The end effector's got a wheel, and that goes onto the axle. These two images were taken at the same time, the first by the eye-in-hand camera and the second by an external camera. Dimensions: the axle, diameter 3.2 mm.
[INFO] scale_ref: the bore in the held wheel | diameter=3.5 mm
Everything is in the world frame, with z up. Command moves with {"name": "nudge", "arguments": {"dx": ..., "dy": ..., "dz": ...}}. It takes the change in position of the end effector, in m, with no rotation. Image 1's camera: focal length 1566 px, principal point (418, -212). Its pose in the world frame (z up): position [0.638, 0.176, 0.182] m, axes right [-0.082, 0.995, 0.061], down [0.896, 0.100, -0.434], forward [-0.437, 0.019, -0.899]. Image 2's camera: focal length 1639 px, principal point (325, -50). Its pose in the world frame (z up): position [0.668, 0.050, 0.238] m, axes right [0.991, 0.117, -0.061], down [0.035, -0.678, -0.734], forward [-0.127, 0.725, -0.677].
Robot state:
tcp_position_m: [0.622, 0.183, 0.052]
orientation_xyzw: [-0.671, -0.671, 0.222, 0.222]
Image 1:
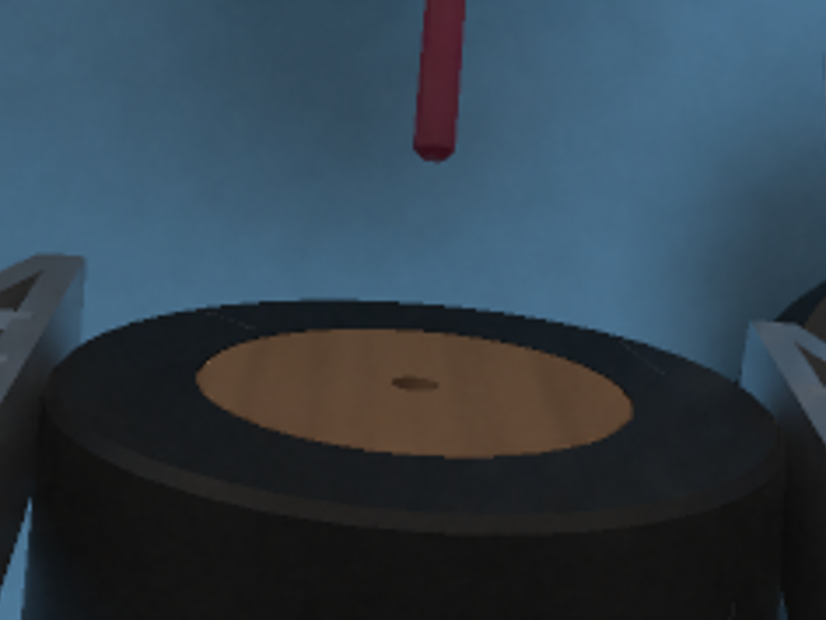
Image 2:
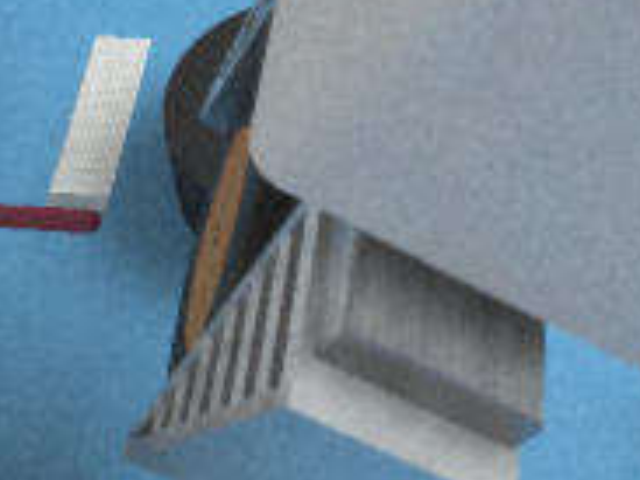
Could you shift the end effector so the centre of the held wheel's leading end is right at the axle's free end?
{"name": "nudge", "arguments": {"dx": -0.016, "dy": 0.000, "dz": 0.002}}
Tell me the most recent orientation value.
[-0.671, -0.671, 0.222, 0.222]
